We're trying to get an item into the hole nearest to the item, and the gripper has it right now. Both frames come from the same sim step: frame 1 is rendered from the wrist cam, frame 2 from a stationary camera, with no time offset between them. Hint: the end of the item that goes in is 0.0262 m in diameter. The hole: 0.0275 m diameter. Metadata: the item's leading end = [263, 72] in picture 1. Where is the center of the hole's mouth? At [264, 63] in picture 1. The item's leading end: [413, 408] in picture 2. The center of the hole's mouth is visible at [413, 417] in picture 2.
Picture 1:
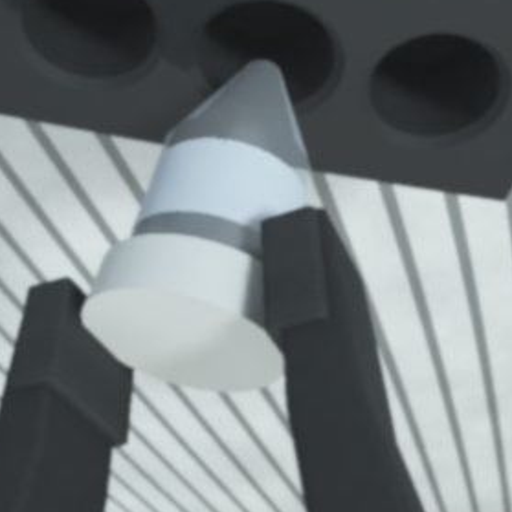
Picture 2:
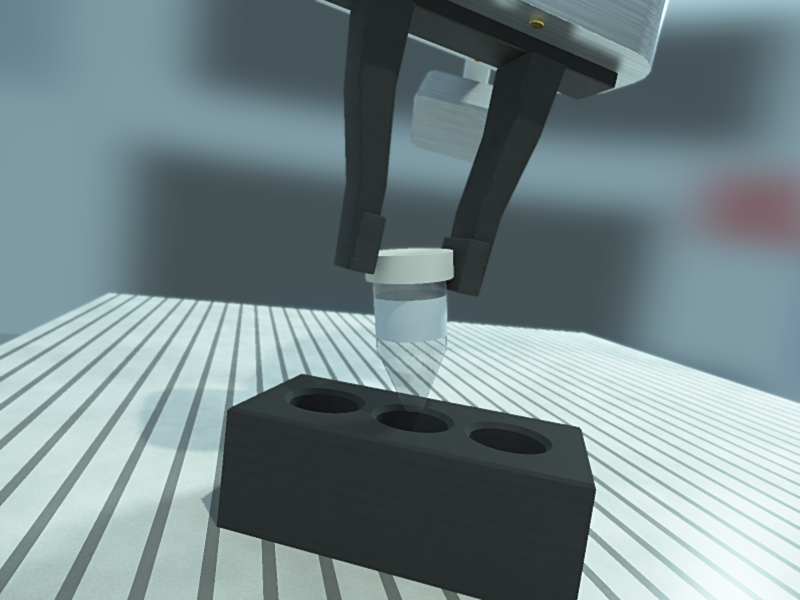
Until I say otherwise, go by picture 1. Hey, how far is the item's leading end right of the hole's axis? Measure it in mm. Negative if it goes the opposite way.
-0.2

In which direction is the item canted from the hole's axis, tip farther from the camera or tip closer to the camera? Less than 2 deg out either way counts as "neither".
Closer

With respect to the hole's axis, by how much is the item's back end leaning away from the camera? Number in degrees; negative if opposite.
4.6

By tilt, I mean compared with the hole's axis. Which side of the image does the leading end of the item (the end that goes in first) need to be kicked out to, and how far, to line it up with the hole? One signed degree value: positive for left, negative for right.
8.7°

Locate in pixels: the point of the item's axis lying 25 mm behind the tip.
[234, 172]

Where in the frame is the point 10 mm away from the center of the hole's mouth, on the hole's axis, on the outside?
[262, 97]

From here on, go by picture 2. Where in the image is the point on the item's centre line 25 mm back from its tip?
[411, 344]

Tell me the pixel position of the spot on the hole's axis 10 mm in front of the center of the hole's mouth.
[416, 391]

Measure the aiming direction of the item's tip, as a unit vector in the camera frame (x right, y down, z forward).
[0.03, 0.98, 0.17]

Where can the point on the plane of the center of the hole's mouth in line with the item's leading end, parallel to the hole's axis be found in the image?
[412, 417]

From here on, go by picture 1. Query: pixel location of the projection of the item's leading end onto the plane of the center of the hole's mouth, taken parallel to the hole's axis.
[264, 61]

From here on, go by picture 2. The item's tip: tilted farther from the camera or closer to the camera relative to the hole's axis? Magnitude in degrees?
4.3 deg farther

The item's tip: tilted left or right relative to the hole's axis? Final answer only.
Right
